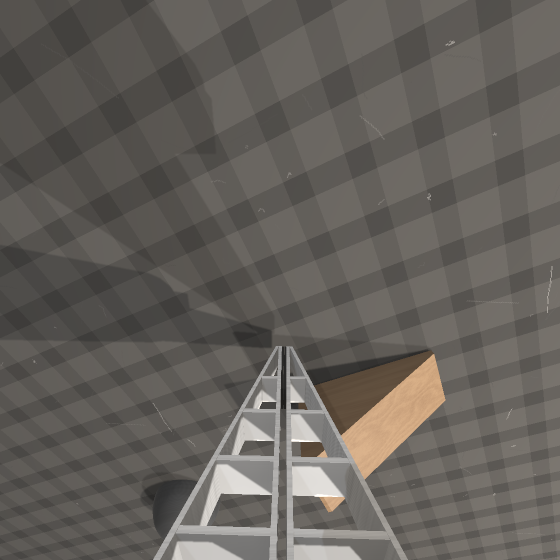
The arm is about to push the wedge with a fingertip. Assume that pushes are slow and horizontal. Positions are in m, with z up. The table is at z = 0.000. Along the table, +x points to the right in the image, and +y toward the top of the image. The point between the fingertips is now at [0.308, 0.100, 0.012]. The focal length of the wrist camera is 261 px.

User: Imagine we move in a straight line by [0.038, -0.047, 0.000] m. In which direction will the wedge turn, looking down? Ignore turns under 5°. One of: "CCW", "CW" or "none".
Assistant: CCW

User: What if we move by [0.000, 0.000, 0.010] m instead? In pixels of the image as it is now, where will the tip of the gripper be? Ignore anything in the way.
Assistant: [283, 368]
